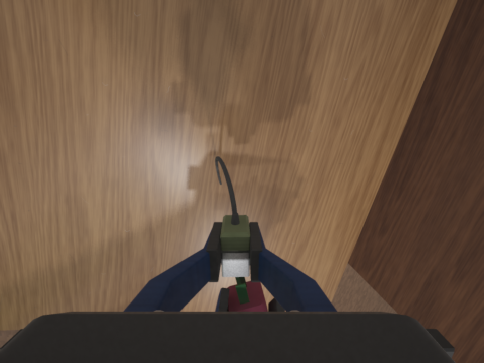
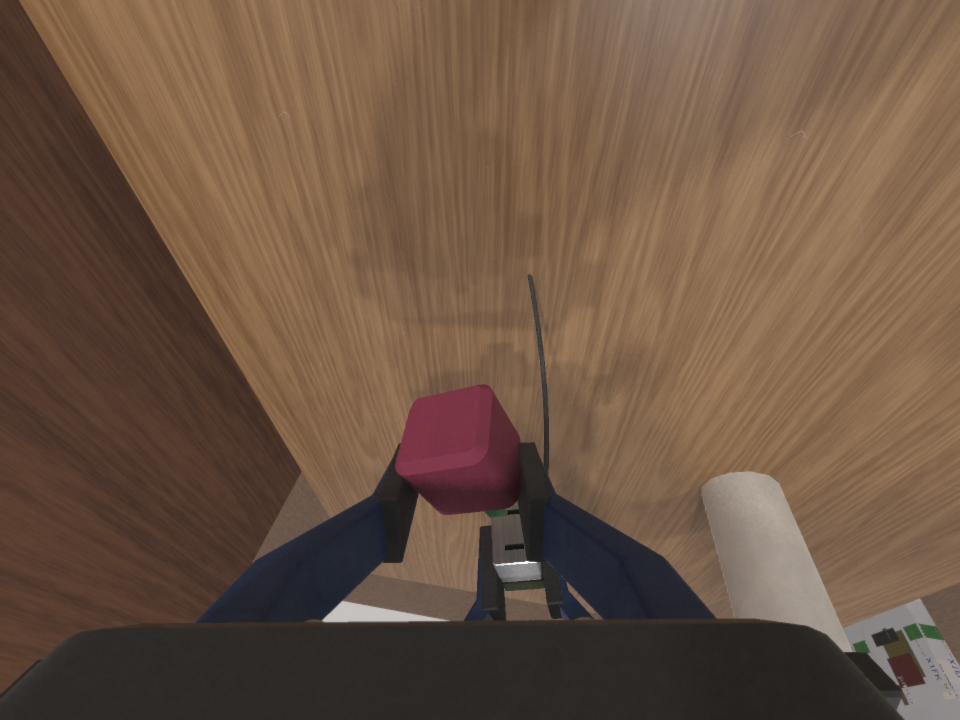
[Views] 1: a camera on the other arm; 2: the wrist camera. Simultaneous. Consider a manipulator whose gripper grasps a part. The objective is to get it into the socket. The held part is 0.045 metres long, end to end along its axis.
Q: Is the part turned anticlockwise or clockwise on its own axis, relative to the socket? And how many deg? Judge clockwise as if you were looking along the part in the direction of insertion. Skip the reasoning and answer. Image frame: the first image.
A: 6° clockwise
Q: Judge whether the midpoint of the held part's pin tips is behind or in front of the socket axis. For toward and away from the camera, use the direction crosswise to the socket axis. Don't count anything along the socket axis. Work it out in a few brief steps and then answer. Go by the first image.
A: The first image: tip at [239, 277], socket at [235, 262]
The second image: tip at [499, 497], socket at [513, 528]
Let g be the gap along the axis, d the offset away from the first image's camera, and s the offset to the right in the first image
s ≈ 2.1 mm
In the first image it looks 9.2 mm out along the axis: 0.76 g - 0.65 d + 0.01 s = 9.2
In the second image it looks 10.9 mm out along the axis: 0.42 g + 0.88 d + 0.23 s = 10.9
Solving: g = 15.8 mm, d = 4.3 mm
Answer: Behind
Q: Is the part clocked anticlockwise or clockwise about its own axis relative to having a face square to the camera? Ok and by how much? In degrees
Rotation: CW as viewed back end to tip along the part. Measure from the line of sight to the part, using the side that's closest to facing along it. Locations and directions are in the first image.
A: 5° anticlockwise
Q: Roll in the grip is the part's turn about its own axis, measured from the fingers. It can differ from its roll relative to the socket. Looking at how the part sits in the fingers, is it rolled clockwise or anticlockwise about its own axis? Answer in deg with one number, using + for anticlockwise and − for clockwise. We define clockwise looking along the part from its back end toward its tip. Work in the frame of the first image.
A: -6
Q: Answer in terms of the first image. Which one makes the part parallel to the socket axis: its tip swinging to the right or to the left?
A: Right
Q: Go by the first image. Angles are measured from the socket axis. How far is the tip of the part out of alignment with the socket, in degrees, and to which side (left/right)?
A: 12 degrees, left
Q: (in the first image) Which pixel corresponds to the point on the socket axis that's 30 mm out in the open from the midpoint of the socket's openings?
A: [236, 299]
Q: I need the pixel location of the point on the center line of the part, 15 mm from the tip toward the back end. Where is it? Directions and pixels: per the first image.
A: [243, 294]
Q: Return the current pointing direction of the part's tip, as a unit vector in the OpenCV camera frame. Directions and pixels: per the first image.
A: [-0.20, -0.93, -0.30]
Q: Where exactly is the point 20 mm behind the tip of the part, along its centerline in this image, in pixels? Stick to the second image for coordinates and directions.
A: [476, 467]
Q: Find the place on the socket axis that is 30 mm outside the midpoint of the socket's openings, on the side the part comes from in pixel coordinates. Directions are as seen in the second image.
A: [499, 486]
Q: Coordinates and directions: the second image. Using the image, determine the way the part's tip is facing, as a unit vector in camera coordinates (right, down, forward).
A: [0.39, 0.68, 0.62]
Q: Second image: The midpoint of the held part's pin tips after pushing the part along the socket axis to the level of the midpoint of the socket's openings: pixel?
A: [506, 517]
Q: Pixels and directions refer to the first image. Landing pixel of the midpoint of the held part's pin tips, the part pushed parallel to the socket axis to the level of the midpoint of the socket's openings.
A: [239, 258]
